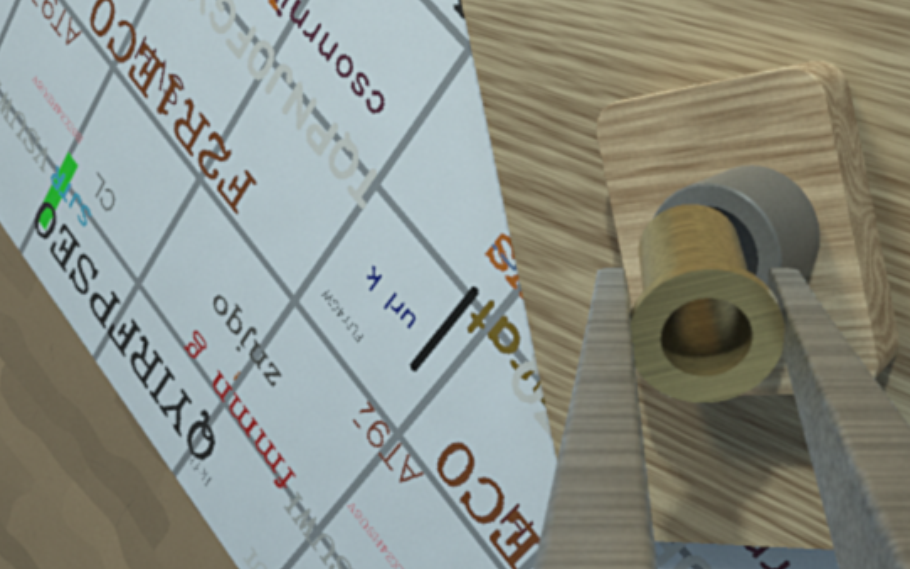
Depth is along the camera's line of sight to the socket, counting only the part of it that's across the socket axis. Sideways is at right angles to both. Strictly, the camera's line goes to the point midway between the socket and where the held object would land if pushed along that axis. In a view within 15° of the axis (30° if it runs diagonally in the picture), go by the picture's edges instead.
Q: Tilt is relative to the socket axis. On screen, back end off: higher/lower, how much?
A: Lower, 28.4°
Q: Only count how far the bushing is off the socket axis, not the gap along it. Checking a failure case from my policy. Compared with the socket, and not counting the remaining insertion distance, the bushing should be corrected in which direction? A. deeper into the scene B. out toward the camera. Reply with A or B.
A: A
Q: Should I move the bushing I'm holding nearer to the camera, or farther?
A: I should move it farther.
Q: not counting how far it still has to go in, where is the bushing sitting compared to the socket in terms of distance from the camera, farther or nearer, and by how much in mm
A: nearer, 3.5 mm
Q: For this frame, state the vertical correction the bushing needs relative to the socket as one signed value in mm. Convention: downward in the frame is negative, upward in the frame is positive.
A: -2.6 mm
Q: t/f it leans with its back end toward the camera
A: true
